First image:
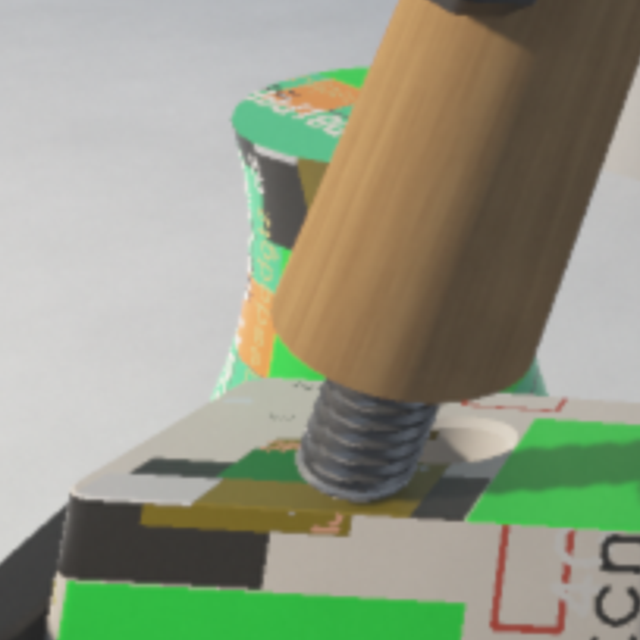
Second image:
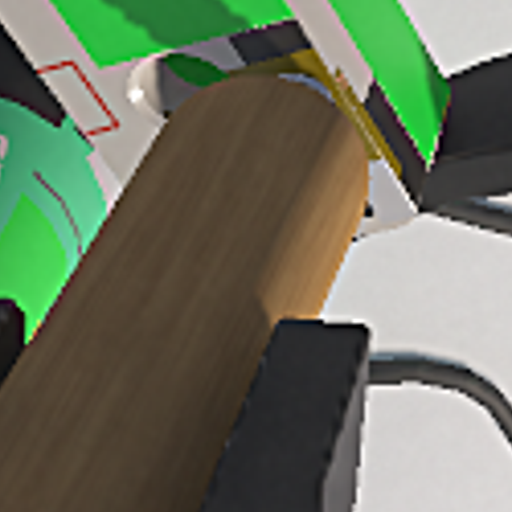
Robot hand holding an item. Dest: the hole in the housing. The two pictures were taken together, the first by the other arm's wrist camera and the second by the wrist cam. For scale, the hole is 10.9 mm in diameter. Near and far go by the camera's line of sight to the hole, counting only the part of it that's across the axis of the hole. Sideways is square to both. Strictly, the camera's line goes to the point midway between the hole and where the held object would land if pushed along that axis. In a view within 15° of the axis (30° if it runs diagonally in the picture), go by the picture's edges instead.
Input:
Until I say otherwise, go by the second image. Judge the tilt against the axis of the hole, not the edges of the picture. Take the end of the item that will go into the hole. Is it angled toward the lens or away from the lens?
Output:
Away from the lens
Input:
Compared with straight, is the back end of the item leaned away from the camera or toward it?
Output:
Toward the camera
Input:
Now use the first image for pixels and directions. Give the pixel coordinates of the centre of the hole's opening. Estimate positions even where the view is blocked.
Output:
(451, 438)
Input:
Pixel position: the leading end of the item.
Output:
(355, 463)
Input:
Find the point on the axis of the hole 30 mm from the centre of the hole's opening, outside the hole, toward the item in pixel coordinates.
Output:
(491, 129)
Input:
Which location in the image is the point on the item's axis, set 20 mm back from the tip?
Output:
(435, 257)
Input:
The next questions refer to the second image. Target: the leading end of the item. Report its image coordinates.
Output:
(293, 114)
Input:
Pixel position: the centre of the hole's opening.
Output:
(184, 96)
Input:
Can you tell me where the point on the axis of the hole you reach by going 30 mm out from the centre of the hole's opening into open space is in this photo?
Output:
(54, 346)
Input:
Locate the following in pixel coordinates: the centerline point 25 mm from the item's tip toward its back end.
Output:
(225, 244)
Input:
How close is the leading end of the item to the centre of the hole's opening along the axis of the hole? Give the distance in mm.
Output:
2 mm
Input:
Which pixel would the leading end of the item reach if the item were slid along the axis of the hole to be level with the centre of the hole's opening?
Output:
(298, 102)
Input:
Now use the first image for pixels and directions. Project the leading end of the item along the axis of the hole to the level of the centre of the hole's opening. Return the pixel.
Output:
(352, 484)
